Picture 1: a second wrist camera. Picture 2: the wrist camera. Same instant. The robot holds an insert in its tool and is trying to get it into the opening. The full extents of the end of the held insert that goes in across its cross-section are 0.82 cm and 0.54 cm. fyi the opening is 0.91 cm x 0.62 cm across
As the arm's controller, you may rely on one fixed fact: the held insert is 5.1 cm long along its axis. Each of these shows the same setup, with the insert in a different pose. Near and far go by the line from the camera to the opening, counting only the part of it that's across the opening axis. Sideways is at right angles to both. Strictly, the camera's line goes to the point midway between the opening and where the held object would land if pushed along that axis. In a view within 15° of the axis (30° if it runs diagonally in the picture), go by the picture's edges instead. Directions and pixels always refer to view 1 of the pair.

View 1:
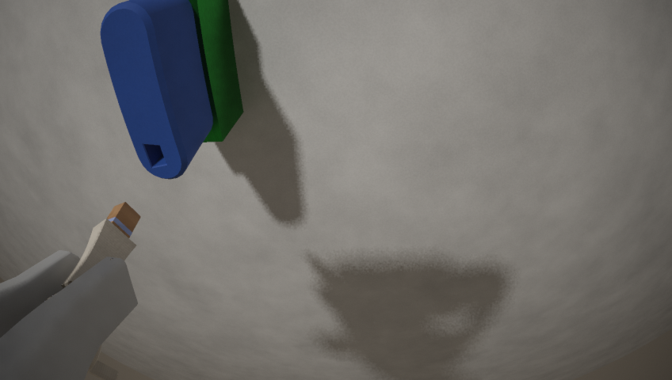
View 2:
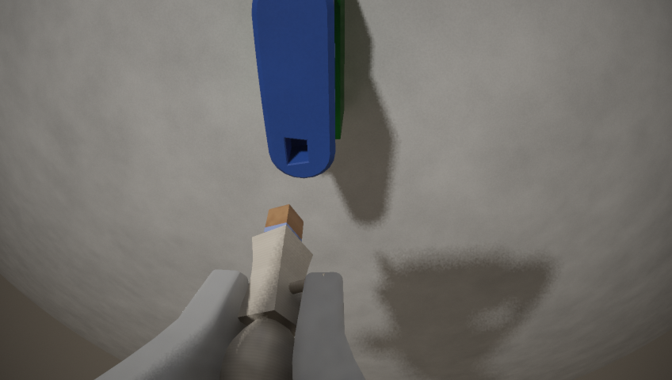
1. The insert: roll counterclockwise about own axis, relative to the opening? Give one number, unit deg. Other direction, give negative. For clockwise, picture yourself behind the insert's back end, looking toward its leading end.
+27

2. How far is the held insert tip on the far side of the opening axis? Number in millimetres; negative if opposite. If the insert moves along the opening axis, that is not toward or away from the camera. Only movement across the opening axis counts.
+3.5

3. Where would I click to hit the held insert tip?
x=128, y=211

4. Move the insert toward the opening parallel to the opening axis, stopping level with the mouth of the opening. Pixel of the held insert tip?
x=157, y=167

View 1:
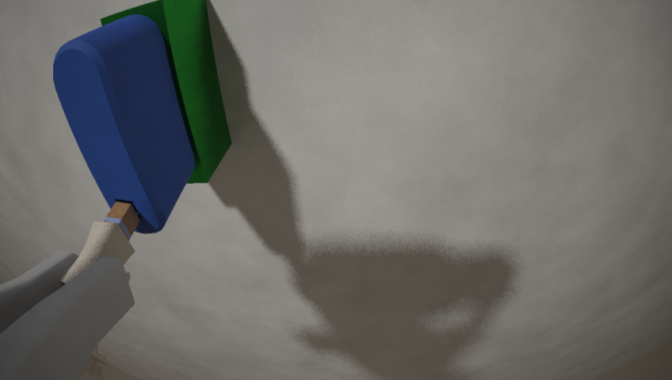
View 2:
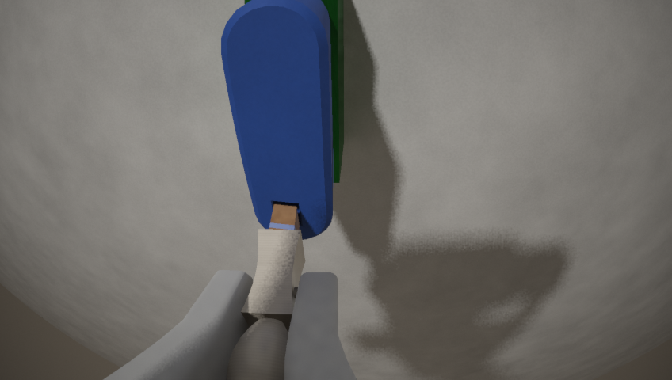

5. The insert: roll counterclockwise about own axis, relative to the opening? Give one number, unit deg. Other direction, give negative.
0

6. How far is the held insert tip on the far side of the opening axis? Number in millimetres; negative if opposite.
0.0

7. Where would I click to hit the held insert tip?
x=128, y=211

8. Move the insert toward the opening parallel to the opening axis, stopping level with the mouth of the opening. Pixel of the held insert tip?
x=129, y=211

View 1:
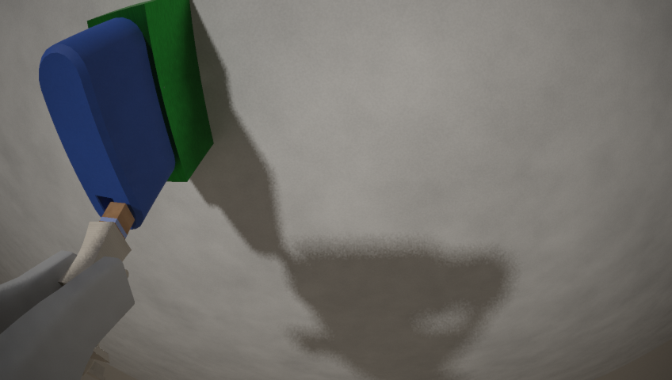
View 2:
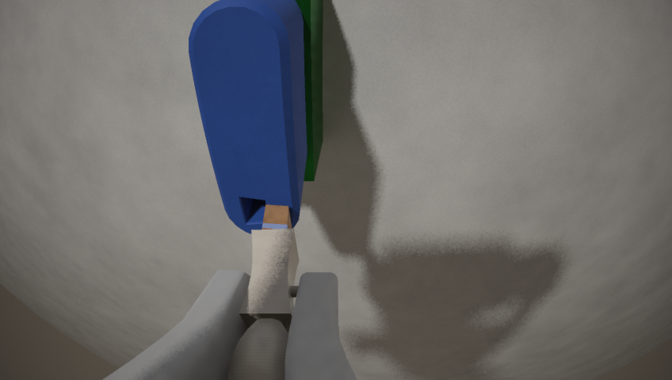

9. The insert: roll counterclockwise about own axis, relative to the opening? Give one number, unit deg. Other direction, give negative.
+2

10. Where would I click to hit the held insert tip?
x=123, y=211

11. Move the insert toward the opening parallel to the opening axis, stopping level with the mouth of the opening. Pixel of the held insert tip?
x=124, y=209

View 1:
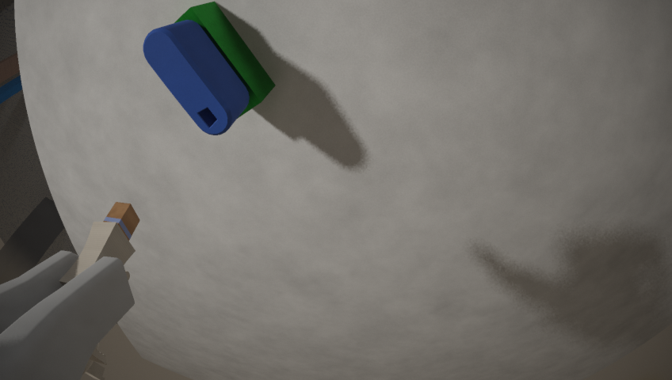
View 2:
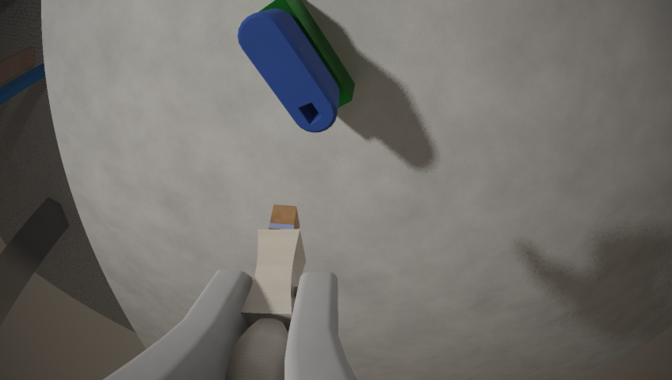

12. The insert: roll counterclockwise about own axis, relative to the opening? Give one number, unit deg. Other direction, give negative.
-29

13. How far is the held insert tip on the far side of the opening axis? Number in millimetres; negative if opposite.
-2.7

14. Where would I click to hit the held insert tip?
x=128, y=211

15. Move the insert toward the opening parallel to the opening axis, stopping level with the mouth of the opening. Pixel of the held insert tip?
x=212, y=114

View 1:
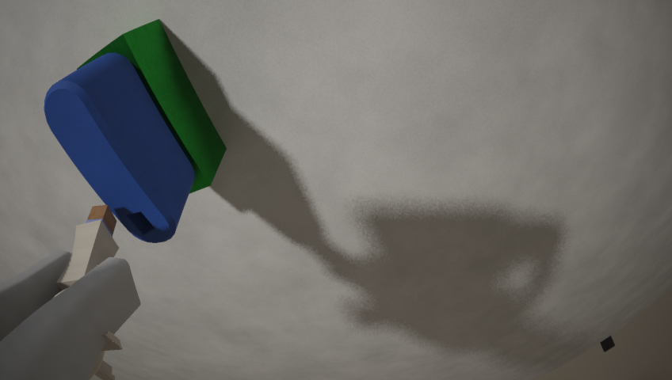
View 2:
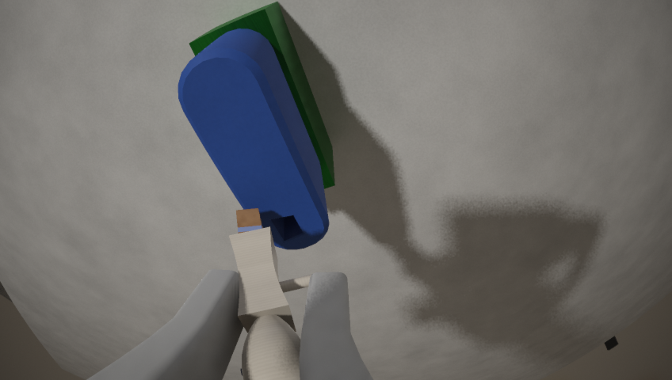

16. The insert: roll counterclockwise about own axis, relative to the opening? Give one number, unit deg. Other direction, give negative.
-16

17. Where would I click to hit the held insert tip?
x=105, y=214

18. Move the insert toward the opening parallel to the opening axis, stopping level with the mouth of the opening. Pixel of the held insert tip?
x=109, y=206

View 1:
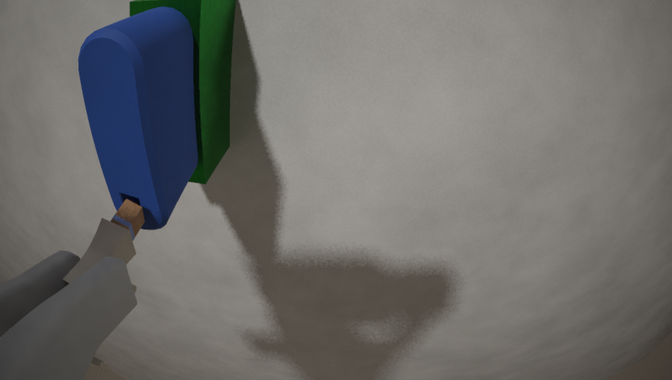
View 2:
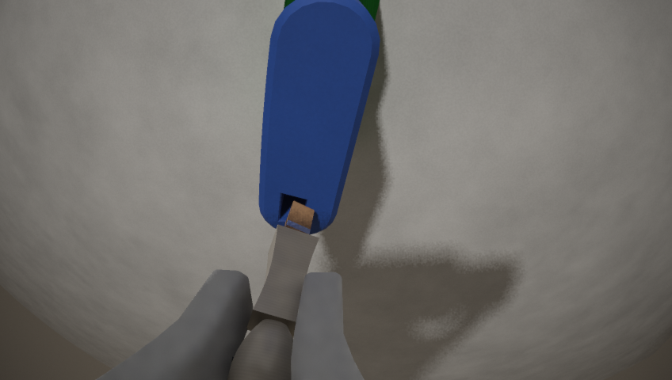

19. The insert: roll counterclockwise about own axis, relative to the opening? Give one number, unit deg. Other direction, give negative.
-10

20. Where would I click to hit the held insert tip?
x=136, y=211

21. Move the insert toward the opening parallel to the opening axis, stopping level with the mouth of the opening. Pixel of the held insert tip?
x=137, y=208
